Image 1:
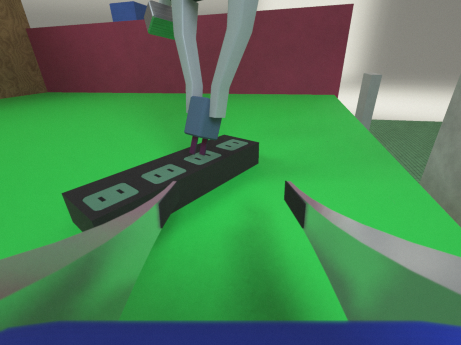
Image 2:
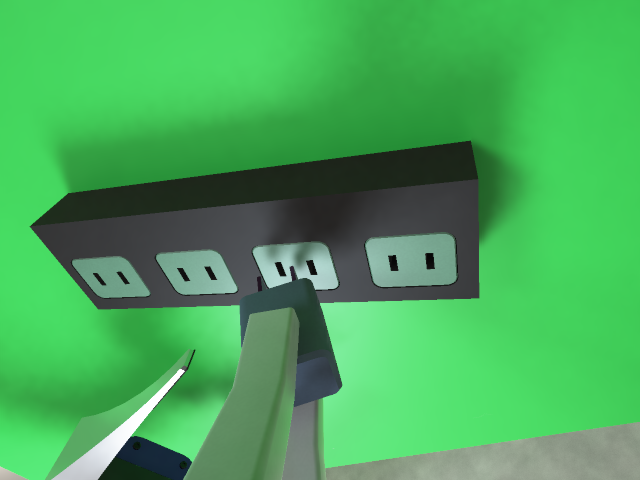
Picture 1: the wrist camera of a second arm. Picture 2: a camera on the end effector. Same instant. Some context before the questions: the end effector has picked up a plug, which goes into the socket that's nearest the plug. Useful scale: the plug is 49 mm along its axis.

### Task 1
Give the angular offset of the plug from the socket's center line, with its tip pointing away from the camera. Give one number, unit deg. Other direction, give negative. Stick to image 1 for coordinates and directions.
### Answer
-14

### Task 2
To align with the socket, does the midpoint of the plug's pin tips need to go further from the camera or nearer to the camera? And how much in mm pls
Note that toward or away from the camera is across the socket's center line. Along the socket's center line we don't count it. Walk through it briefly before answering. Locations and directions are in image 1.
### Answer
Image 1: tip at (197, 154), socket at (202, 156)
Image 2: tip at (277, 276), socket at (296, 268)
Let g be the gap along the axis, d the offset away from image 1's camera, and s the offset to the right in image 1
s ≈ -4.9 mm
In image 1 it looks 2.4 mm out along the axis: 0.93 g + 0.37 d = 2.4
In image 2 it looks 5.1 mm out along the axis: 0.72 g - 0.68 d + 0.15 s = 5.1
Solving: g = 4.2 mm, d = -4.1 mm
Answer: 4.1 mm further

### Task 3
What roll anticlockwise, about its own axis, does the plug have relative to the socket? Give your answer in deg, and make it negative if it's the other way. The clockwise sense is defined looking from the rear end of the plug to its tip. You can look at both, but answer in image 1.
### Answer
0

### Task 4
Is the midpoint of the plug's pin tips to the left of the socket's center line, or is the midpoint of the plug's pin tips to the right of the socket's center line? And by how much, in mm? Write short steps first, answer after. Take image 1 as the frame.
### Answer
Tip at (197, 154), socket at (202, 156)
Gap along the axis ≈ 4.3 mm
Pushed straight in, it lands at (197, 158)
Its miss has a component of 5.4 px to the left
Scale that way ≈ 1.09 px/mm
Offset = 5.4 / 1.09 = 5.0 mm
Answer: 5.0 mm left

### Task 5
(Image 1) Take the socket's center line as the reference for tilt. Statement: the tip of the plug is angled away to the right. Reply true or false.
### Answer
false
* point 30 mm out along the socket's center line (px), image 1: (200, 125)
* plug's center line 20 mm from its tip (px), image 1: (201, 132)
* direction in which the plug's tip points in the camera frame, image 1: [-0.22, 0.96, 0.16]
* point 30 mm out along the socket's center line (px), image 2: (275, 330)
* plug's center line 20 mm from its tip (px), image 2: (283, 314)
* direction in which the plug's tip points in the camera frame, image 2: [-0.19, -0.58, 0.79]
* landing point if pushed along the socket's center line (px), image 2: (280, 269)

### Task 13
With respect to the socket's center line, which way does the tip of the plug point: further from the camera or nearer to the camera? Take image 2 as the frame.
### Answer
further

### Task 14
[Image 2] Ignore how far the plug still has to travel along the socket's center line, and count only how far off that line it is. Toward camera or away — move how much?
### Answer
3.1 mm toward the camera.

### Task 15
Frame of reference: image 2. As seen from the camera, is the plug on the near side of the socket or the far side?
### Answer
far
